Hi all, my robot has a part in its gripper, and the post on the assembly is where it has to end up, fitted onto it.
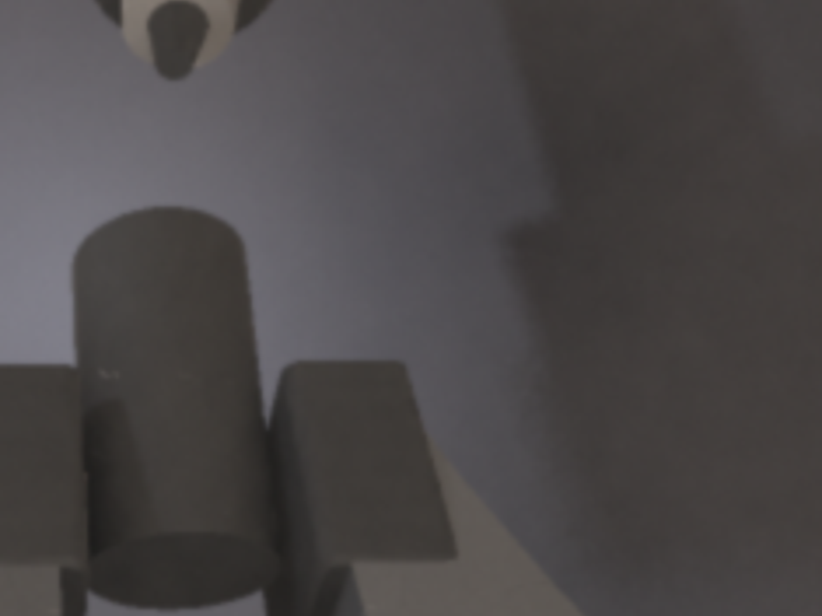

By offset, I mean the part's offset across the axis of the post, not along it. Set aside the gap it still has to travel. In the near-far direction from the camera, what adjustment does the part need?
Move it nearer the camera.
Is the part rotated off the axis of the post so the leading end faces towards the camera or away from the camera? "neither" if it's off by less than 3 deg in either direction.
neither
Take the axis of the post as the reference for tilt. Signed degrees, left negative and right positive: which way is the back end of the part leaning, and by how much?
+7°
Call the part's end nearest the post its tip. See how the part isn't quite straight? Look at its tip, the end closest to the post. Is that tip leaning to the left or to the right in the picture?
Left
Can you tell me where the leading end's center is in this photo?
[158, 263]
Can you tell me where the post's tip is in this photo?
[174, 65]
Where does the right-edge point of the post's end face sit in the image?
[193, 66]
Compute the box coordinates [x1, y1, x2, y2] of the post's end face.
[155, 49, 193, 80]
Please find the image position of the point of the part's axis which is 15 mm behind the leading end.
[168, 409]
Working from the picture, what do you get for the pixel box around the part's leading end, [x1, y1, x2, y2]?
[72, 204, 245, 314]
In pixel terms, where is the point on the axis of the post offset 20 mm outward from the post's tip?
[157, 244]
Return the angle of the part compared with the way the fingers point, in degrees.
11
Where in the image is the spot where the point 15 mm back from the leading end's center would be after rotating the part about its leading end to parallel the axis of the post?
[145, 408]
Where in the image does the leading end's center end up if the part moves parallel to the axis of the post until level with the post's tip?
[170, 128]
